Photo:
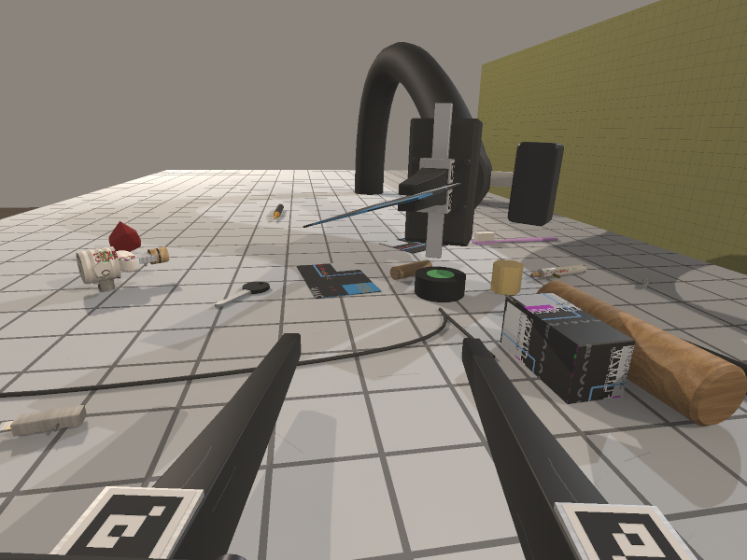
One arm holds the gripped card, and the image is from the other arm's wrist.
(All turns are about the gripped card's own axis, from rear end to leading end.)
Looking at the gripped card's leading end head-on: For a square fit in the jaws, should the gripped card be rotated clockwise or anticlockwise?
Clockwise

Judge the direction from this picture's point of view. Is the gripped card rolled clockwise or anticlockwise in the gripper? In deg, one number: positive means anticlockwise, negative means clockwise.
17

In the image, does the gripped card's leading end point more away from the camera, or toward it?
Toward
